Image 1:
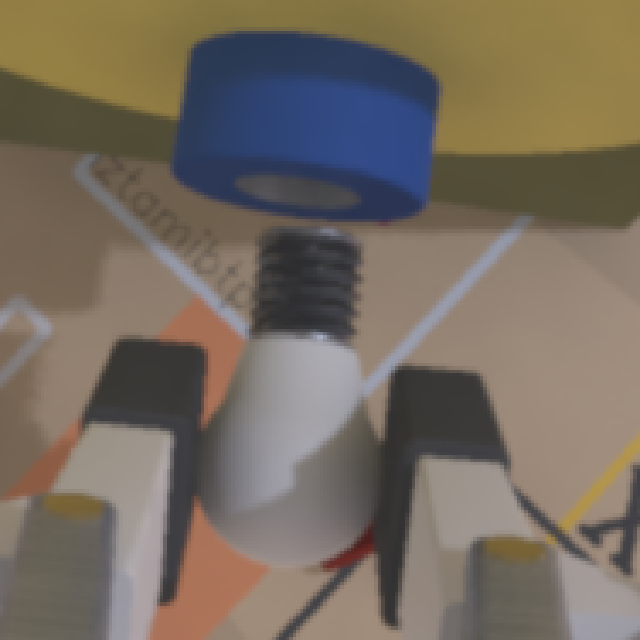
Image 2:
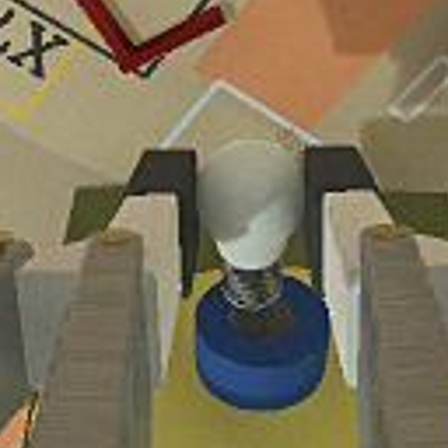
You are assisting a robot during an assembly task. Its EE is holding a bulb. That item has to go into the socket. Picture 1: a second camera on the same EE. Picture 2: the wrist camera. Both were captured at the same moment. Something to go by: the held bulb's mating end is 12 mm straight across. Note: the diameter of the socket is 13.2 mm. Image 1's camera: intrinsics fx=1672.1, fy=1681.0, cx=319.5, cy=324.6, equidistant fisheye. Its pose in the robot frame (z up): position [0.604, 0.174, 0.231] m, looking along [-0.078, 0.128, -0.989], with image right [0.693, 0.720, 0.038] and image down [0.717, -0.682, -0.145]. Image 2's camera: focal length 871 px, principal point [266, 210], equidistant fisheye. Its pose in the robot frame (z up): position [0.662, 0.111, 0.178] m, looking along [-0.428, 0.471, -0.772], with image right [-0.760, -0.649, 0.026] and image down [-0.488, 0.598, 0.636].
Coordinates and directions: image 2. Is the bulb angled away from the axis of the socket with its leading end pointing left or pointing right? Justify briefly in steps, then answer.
Leading end at [252, 288]
30 mm back along its center line: [250, 172]
If it were straight, that would be at [256, 164]
The difference has a component of 6.2 px left
At about 5.78 px/mm, that's 6.2 / 5.78 = 1.1 mm
Its rear end leans asin(1.1 / 30) = 2° that way, so its leading end points right
=> Right
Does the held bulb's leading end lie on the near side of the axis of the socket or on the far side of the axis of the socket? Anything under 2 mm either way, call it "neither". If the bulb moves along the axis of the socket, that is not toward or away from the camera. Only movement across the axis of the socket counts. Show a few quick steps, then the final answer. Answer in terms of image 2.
Image 2: leading end at [252, 288], socket at [262, 316]
Image 1: leading end at [311, 240], socket at [297, 192]
Let g be the gap along the axis, d the offset away from image 2's camera, and s the offset to the right in image 2
s ≈ -2.3 mm
In image 2 it looks 5.5 mm out along the axis: 0.69 g + 0.72 d + 0.01 s = 5.5
In image 1 it looks 4.8 mm out along the axis: 0.97 g + 0.22 d - 0.01 s = 4.8
Solving: g = 4.1 mm, d = 3.8 mm
=> Far side
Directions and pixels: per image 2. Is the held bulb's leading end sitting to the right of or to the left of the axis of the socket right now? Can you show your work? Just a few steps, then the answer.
Leading end at [252, 288], socket at [262, 316]
Gap along the axis ≈ 4.1 mm
Pushed straight in, it lands at [251, 302]
Its miss has a component of 11.8 px left
Scale that way ≈ 5.06 px/mm
Offset = 11.8 / 5.06 = 2.3 mm
=> Left
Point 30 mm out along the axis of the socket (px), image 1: [257, 478]
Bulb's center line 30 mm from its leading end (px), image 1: [284, 521]
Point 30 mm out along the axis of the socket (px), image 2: [268, 197]
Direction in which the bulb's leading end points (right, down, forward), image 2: [0.00, 0.72, 0.69]
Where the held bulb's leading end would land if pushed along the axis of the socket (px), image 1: [316, 202]
